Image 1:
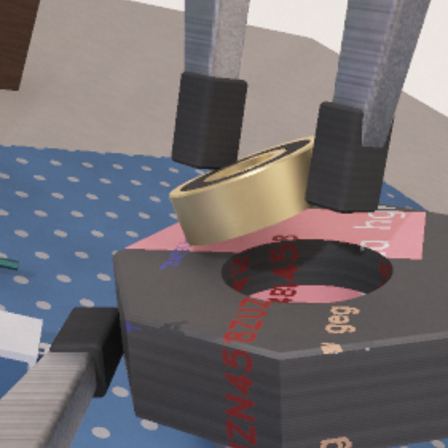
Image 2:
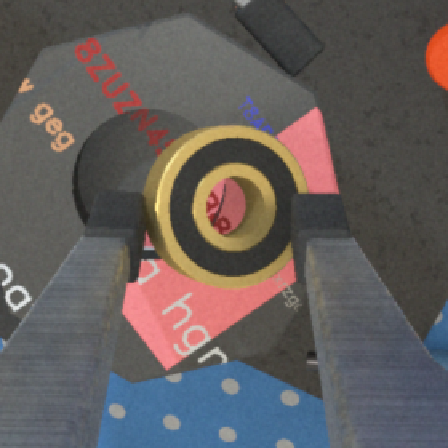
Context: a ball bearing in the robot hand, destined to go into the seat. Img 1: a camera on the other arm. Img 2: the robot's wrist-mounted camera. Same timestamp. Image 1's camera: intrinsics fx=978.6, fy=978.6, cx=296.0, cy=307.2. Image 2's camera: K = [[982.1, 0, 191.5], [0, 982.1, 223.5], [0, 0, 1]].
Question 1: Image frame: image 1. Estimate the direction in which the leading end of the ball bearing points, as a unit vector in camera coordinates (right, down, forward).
[0.35, 0.90, 0.25]

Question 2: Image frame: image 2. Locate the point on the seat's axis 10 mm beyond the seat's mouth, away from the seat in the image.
[144, 195]

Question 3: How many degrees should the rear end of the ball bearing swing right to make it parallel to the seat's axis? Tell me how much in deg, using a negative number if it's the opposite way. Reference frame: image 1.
19

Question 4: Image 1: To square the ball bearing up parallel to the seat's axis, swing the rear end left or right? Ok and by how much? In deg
19 degrees right

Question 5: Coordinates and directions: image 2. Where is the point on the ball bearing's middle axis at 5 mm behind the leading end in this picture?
[228, 206]

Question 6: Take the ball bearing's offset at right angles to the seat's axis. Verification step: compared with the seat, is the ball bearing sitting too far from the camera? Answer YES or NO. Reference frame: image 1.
YES

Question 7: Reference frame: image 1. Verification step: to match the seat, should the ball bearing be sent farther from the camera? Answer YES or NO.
NO

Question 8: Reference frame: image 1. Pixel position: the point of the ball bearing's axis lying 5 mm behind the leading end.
[252, 183]

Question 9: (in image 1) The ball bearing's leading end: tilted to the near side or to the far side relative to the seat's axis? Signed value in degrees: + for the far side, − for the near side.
-9

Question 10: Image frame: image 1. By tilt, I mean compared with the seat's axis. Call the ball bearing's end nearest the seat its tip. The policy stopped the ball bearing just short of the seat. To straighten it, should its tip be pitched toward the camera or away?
Its tip should be pitched away from the camera.

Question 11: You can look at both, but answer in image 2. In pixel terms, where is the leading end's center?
[217, 205]

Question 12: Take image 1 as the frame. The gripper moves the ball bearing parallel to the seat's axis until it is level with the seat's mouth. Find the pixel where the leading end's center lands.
[264, 246]

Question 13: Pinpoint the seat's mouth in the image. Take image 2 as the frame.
[148, 185]

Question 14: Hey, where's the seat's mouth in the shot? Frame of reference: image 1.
[306, 268]

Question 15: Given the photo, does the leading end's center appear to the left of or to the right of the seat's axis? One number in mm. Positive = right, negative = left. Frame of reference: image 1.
-6.5

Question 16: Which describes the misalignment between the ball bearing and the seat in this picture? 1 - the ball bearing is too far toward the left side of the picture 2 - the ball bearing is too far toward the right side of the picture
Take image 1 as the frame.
1

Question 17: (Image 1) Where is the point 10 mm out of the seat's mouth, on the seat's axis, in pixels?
[305, 205]

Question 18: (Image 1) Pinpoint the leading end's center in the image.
[263, 213]

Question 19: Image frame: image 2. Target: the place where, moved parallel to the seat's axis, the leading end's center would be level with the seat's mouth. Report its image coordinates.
[217, 199]

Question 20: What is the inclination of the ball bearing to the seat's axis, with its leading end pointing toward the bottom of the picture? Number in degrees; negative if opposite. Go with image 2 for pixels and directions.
7

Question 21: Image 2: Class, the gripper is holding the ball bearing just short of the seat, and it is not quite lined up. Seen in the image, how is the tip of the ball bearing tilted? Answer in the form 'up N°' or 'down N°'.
down 7°
